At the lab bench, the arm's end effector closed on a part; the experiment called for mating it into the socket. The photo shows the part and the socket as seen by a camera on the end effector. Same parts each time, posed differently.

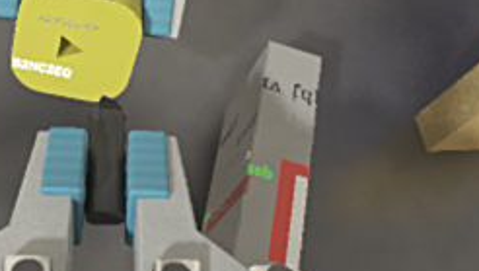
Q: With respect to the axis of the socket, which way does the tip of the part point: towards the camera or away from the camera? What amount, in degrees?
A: 9° towards
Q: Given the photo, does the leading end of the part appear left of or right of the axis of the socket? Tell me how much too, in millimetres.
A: 10 mm right
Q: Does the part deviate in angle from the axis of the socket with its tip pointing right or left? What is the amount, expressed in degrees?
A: 2° left
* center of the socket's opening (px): (67, 48)
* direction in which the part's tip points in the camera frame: [-0.03, -0.75, 0.66]
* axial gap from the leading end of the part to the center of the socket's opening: 17 mm

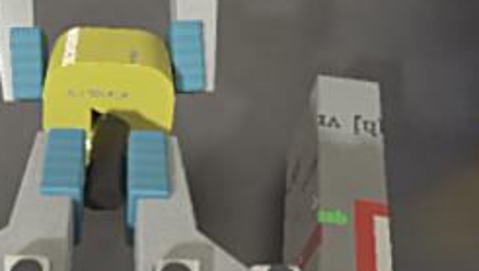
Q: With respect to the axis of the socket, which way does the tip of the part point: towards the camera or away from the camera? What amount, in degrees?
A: 5° away
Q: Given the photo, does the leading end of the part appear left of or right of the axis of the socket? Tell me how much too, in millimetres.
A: 3 mm right
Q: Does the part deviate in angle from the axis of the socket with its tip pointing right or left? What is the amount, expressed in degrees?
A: 3° right
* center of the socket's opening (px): (99, 120)
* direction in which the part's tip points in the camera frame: [0.01, -0.49, 0.87]
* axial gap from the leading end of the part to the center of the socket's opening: 1 mm

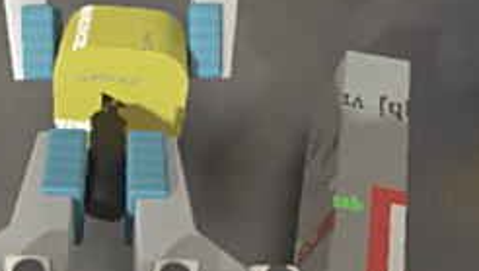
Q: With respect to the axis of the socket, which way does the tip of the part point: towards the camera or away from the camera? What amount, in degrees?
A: 1° away
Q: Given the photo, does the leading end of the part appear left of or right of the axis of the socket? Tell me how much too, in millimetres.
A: 0 mm
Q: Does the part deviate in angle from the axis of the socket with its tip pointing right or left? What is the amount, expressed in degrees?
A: 3° left
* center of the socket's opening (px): (110, 104)
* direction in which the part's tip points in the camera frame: [-0.02, -0.65, 0.76]
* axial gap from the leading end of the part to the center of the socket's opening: 1 mm

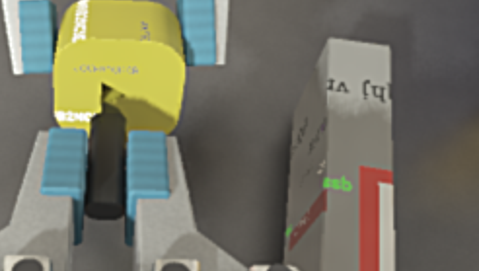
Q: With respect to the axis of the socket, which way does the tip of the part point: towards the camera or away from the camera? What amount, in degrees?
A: 0°
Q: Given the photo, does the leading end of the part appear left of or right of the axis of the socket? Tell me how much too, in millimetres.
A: 0 mm
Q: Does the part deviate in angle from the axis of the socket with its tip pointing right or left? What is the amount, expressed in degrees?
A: 0°
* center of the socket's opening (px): (109, 94)
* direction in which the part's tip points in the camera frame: [-0.02, -0.65, 0.76]
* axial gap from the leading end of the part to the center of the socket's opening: 4 mm

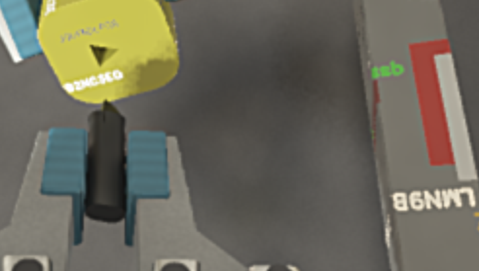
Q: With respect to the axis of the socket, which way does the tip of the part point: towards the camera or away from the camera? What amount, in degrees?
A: 0°
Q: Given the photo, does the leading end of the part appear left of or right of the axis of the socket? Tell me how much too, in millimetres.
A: 1 mm right
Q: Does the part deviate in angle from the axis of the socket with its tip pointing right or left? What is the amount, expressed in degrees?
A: 0°
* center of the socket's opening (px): (102, 53)
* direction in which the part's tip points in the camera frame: [-0.04, -0.68, 0.73]
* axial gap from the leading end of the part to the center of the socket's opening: 12 mm

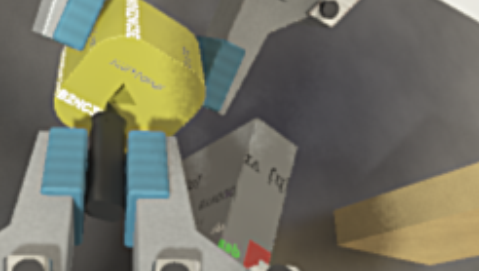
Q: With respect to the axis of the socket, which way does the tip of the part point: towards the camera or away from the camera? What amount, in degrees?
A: 0°
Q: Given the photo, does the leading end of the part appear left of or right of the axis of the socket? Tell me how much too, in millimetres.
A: 3 mm left
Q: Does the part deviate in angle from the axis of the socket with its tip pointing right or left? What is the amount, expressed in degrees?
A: 0°
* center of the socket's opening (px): (121, 97)
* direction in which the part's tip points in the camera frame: [-0.02, -0.65, 0.76]
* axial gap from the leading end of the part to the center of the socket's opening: 2 mm

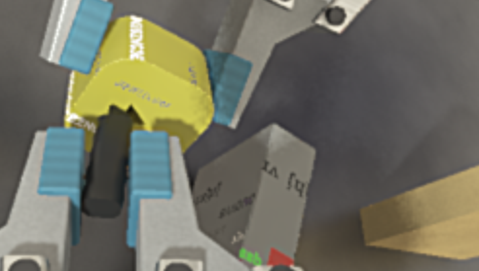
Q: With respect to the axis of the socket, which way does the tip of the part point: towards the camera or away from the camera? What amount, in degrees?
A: 3° away
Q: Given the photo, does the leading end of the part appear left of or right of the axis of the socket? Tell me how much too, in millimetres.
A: 3 mm left
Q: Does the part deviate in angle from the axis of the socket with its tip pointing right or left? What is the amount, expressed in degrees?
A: 5° right
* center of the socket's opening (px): (130, 117)
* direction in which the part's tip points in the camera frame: [0.06, -0.61, 0.79]
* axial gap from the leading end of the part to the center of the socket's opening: 0 mm

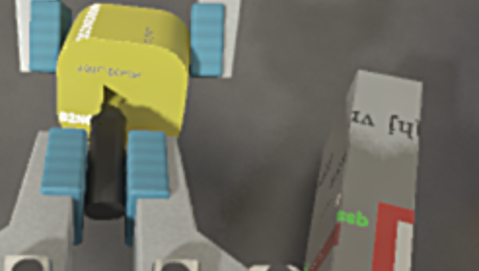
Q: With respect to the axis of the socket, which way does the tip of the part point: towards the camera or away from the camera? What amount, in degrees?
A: 2° towards
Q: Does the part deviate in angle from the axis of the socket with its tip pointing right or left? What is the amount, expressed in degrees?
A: 8° left
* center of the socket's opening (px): (111, 98)
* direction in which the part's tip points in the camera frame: [-0.02, -0.65, 0.76]
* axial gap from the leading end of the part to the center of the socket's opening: 3 mm
